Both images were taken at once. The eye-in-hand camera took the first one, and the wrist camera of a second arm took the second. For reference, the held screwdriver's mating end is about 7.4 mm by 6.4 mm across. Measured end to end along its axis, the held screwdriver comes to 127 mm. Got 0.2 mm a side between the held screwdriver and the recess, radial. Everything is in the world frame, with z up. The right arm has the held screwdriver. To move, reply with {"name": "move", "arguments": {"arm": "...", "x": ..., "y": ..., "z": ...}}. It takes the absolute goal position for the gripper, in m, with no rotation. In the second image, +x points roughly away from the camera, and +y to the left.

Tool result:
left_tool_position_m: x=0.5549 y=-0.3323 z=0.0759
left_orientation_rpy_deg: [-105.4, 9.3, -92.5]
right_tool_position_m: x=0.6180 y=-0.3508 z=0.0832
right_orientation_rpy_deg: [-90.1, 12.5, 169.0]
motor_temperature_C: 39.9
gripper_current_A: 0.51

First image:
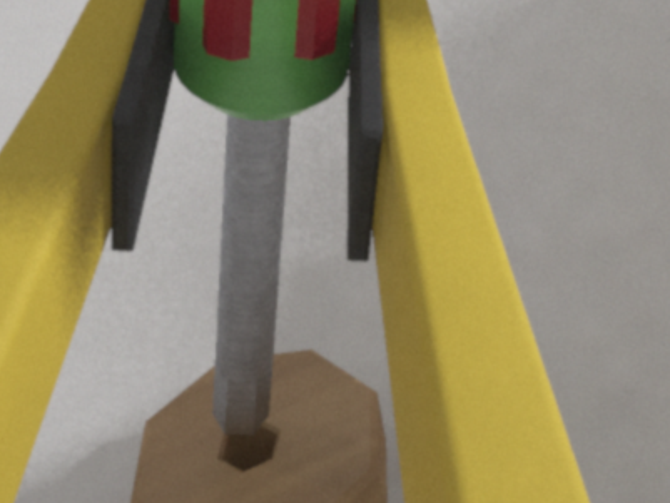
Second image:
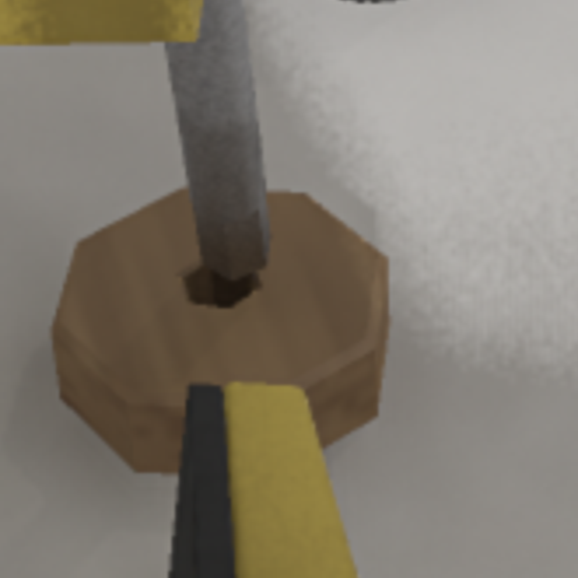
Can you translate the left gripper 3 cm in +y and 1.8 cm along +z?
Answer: {"name": "move", "arguments": {"arm": "left", "x": 0.5549, "y": -0.3023, "z": 0.0939}}

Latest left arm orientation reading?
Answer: [-105.4, 9.3, -92.5]

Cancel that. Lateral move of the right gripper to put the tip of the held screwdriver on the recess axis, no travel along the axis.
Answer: {"name": "move", "arguments": {"arm": "right", "x": 0.6176, "y": -0.3489, "z": 0.0832}}
